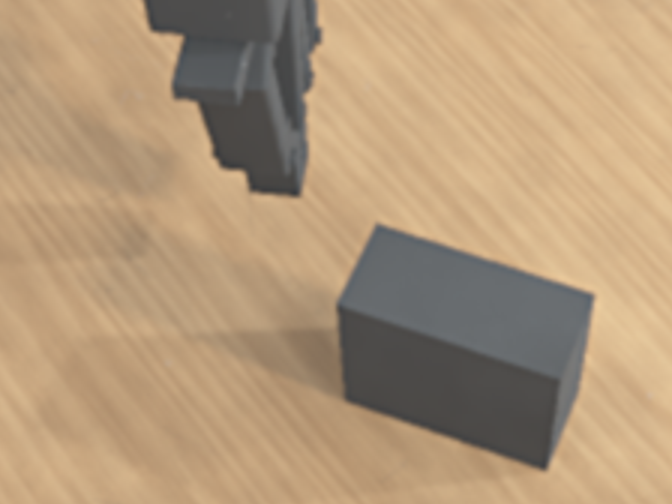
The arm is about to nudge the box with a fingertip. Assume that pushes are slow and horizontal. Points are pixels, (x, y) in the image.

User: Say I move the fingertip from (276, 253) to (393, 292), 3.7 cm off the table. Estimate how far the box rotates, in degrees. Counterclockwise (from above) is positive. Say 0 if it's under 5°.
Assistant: 0
